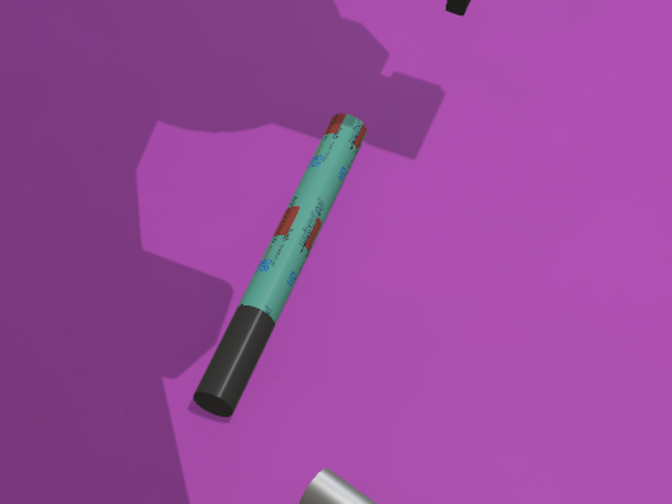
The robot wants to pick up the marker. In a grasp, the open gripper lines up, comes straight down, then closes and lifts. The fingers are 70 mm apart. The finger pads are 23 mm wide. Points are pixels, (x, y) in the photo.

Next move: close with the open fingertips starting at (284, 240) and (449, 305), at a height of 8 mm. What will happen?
A finger hits the marker on the way in.
